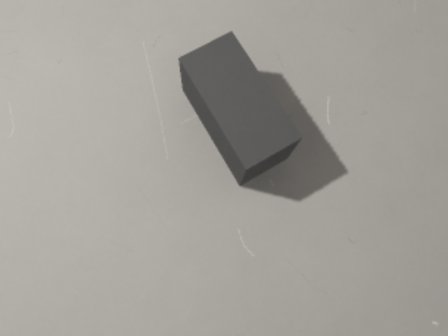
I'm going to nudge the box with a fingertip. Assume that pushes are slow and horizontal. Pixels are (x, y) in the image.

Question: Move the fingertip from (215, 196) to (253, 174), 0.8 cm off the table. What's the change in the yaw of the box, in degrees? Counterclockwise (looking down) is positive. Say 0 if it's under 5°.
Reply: 17
